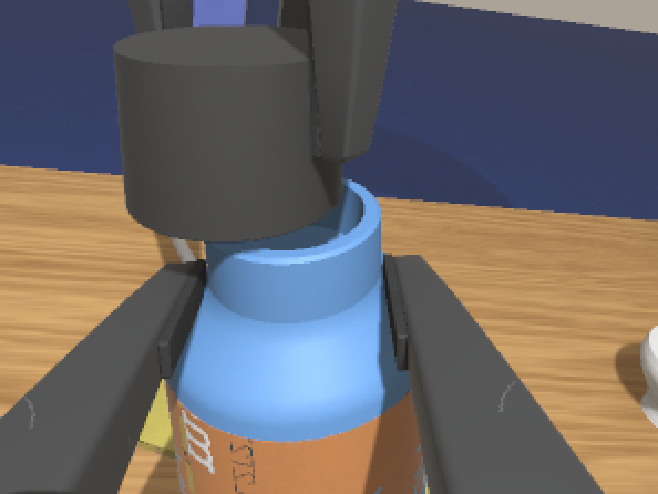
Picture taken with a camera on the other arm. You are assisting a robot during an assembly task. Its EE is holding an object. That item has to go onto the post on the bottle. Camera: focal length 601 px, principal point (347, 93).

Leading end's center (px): (237, 190)
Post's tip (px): (292, 209)
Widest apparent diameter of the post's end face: 171 px
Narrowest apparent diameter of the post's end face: 86 px
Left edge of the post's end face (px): (205, 217)
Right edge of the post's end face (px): (375, 201)
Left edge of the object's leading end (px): (127, 195)
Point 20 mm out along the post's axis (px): (287, 113)
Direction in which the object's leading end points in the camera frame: [-0.02, 0.96, 0.26]
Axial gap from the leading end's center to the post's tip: 3.0 mm
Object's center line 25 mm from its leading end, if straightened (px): (226, 69)
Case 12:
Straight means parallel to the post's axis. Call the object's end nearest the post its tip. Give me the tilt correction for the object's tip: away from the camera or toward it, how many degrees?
Away from the camera, 3.0°
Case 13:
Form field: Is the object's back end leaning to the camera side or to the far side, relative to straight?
The back end leans 3.0° to the far side.
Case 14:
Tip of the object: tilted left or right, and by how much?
Left by 3.0°
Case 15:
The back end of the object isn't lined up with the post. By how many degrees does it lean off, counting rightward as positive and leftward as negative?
+3.0°
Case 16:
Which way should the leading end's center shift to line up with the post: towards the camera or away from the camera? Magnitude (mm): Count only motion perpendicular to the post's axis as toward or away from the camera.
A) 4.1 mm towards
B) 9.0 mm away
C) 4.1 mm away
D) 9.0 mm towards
A
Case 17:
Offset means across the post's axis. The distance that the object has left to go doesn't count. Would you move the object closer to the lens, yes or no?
Yes
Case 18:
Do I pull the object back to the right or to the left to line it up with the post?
right
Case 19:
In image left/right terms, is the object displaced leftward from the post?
Yes
